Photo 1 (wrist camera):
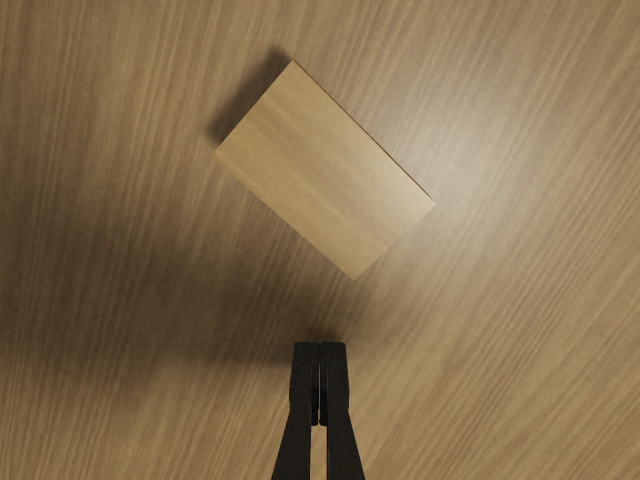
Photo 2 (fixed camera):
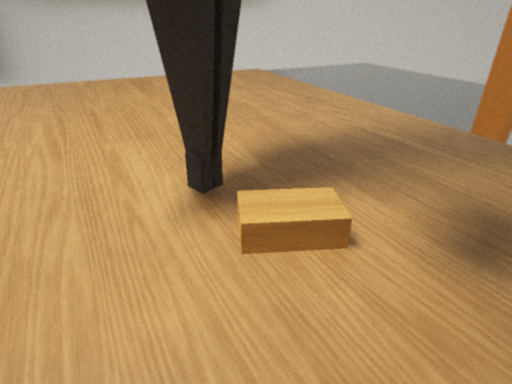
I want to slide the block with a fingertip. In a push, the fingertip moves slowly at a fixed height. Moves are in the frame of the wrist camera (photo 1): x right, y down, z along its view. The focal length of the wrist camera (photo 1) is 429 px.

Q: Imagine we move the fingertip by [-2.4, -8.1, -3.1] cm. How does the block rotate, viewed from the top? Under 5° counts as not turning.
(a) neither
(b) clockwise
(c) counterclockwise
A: b
